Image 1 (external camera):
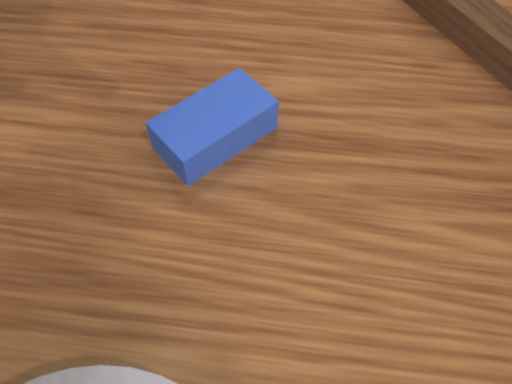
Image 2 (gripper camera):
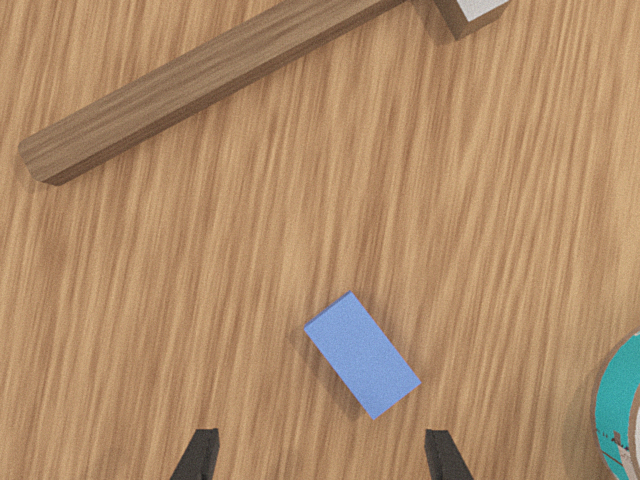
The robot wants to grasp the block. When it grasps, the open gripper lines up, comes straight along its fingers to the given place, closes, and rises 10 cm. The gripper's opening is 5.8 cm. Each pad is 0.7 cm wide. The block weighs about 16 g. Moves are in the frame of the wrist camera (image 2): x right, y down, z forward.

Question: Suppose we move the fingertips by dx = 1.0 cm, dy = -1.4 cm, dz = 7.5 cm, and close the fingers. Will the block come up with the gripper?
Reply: Yes.
